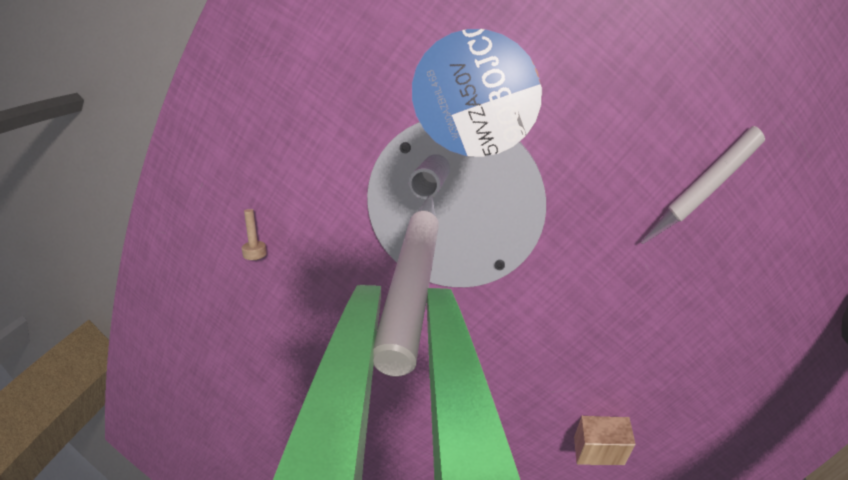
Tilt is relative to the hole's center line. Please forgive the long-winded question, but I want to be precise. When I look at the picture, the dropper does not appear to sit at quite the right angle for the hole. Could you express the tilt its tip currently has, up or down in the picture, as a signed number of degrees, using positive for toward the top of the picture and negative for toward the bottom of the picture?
+7°
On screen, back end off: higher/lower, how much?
Lower, 7°
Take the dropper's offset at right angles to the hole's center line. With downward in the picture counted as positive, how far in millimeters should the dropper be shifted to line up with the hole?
-2.3 mm
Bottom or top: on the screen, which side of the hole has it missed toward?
bottom
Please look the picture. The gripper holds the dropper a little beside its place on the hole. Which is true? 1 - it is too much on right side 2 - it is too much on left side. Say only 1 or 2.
1
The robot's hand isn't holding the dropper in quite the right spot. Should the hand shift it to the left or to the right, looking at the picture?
It should shift it to the left.
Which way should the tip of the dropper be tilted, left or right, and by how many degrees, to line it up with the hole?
Right, 5 degrees
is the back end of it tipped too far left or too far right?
right
